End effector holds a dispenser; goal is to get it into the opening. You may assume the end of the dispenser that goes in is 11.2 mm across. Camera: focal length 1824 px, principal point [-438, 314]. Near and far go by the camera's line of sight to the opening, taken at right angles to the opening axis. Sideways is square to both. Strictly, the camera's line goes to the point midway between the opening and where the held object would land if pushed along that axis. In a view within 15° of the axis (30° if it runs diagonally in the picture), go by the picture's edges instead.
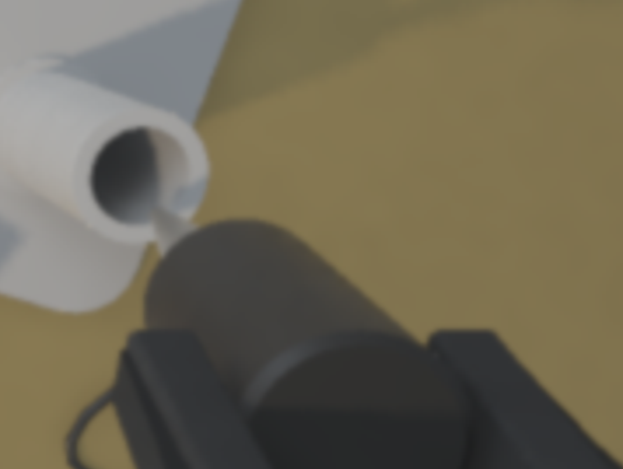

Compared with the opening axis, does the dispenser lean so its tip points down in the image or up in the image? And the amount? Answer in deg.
Up, 5°
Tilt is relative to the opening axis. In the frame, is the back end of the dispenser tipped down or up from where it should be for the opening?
down
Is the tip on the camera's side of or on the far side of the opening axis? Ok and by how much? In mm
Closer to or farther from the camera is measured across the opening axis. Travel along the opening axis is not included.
Far side, 3.9 mm
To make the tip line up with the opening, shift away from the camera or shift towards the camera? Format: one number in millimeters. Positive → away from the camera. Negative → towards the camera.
-3.9
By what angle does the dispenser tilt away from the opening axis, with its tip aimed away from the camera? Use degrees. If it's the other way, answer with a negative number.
7
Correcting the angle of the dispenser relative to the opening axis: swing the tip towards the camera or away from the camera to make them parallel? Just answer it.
Towards
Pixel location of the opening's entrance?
[140, 176]
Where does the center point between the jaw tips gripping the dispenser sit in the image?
[302, 366]
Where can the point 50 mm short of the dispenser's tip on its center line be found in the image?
[240, 312]
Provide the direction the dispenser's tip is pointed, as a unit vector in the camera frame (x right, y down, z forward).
[0.14, -0.25, 0.96]
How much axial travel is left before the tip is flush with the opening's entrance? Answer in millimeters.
2.2 mm
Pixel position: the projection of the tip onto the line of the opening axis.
[145, 179]
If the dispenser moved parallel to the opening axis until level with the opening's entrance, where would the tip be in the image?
[152, 212]
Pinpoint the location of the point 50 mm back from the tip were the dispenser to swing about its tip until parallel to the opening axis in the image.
[313, 299]
